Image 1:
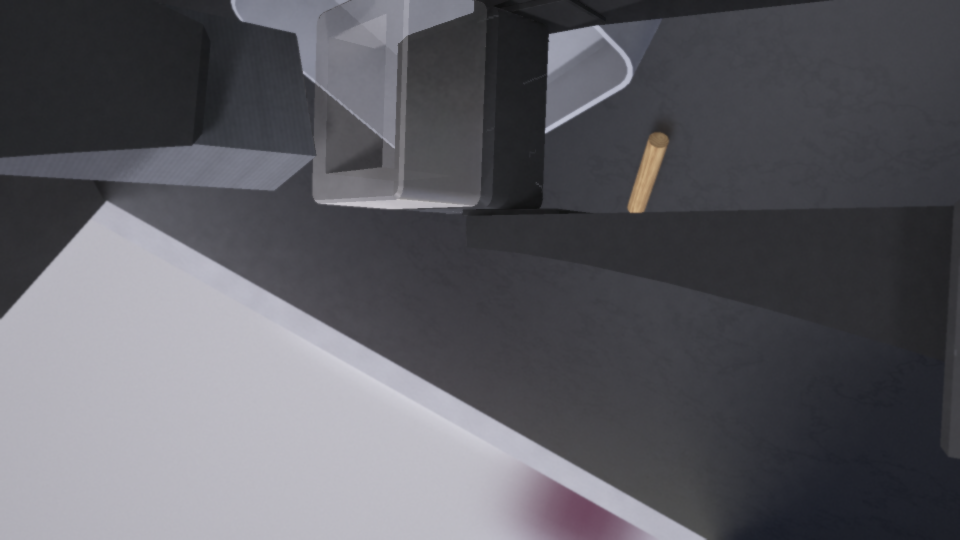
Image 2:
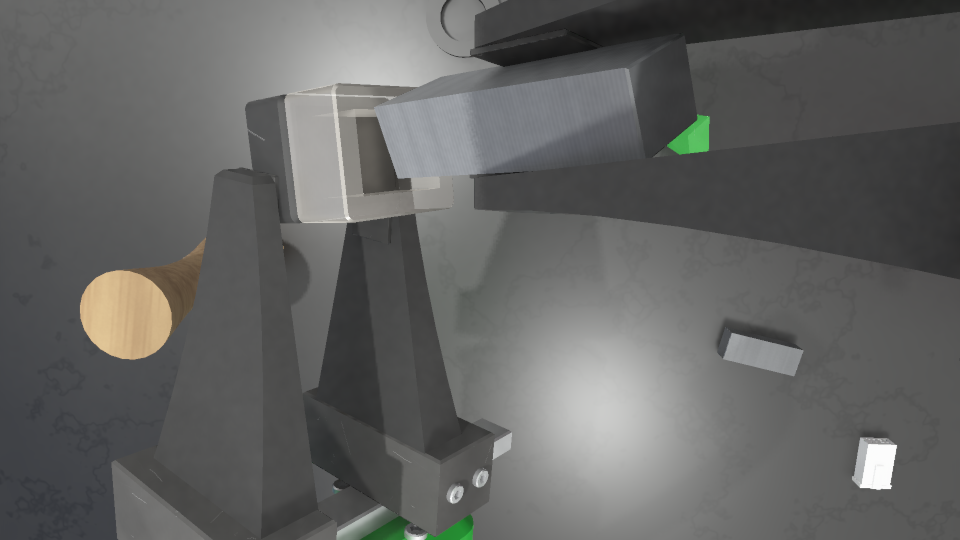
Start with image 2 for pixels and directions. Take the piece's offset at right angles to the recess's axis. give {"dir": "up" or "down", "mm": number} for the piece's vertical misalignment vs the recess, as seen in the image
{"dir": "up", "mm": 3.3}
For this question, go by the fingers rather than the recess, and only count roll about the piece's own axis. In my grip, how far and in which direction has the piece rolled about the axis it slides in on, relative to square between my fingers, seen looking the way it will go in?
26.4° counterclockwise
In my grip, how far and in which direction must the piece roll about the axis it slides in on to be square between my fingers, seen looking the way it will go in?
26.4° clockwise
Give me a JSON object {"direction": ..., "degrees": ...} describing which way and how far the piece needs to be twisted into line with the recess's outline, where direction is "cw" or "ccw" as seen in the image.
{"direction": "cw", "degrees": 18.4}
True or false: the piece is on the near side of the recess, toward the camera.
True
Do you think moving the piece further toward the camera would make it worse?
Yes
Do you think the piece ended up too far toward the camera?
Yes
